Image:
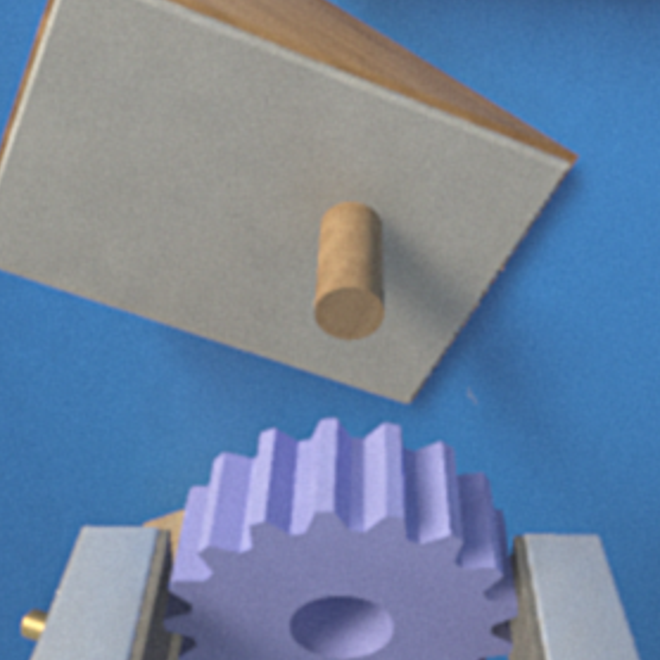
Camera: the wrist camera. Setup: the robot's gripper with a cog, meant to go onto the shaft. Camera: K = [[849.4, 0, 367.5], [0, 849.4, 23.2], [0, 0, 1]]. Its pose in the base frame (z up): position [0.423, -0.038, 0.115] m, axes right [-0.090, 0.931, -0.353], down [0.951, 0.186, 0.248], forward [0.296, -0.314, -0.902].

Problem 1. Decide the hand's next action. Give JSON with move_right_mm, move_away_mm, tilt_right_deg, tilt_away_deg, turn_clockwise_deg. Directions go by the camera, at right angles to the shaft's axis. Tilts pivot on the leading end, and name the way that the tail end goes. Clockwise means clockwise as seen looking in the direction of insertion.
{"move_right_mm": 0.0, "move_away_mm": -0.1, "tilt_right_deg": 0, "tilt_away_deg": 0, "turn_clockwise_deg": 0}

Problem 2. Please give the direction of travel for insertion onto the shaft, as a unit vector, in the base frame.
[-0.14, -0.36, -0.92]

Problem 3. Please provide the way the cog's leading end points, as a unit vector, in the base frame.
[-0.14, -0.36, -0.92]

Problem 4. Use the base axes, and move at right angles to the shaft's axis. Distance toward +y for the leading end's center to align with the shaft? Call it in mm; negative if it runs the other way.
0.0

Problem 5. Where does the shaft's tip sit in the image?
(349, 314)

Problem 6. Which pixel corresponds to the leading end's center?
(344, 532)

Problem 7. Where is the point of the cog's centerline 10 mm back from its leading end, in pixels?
(341, 624)

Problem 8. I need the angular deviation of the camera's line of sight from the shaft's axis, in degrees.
44°

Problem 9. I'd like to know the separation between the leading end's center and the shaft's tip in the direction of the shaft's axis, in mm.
33.9 mm

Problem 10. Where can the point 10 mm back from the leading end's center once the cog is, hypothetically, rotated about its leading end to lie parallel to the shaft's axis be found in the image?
(341, 625)

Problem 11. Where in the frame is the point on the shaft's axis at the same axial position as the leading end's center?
(344, 531)

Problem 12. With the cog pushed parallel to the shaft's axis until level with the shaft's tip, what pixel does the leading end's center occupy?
(349, 314)
